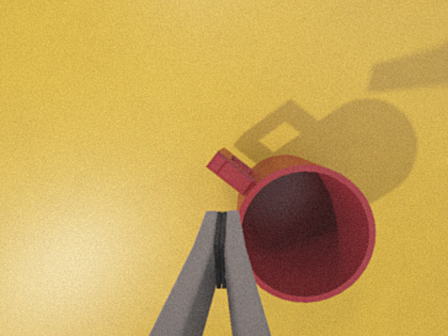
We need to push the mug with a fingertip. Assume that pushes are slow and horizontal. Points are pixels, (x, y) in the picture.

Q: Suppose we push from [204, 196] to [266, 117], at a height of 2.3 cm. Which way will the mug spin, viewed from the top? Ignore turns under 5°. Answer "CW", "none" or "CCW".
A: CW
